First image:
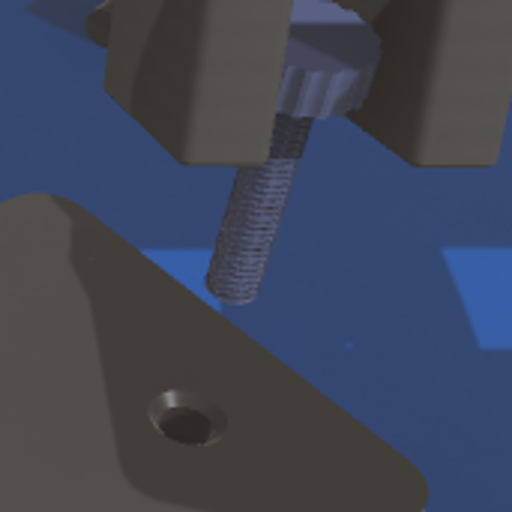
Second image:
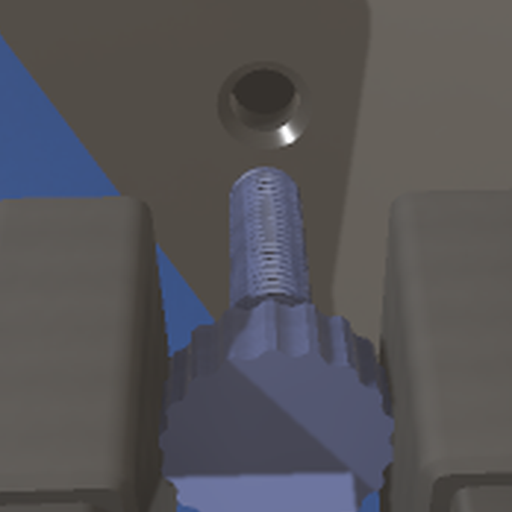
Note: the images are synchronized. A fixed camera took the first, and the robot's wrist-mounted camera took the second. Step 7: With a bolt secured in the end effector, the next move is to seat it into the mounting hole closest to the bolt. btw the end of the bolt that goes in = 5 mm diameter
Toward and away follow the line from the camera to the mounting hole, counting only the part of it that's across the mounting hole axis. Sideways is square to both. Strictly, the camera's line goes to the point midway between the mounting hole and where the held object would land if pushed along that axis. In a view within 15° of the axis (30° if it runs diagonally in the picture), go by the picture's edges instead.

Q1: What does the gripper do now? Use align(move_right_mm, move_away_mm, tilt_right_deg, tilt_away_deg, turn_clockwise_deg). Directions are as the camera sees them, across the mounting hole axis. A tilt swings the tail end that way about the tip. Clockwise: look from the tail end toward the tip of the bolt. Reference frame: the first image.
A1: align(-0.2, -0.1, 0, 0, 0)
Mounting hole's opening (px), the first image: (188, 417)
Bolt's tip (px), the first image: (230, 288)
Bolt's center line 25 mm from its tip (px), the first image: (299, 63)
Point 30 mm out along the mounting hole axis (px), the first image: (265, 172)
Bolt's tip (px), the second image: (265, 197)
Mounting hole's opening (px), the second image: (264, 106)
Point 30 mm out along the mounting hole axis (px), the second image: (272, 298)
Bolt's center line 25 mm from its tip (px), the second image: (276, 412)
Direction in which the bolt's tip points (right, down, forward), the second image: [-0.11, -0.50, 0.86]
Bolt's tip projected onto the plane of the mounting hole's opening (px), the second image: (262, 106)
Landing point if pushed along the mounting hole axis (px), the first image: (189, 417)
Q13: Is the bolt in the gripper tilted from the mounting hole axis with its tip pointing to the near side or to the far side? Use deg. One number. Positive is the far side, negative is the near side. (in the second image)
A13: 0
